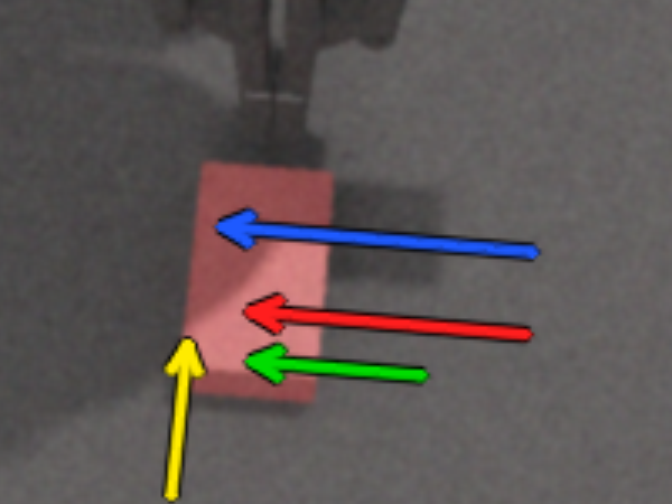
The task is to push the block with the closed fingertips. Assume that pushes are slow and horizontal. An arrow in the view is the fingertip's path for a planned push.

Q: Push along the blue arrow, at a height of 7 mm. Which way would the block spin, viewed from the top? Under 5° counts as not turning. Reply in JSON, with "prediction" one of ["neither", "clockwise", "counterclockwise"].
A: {"prediction": "counterclockwise"}
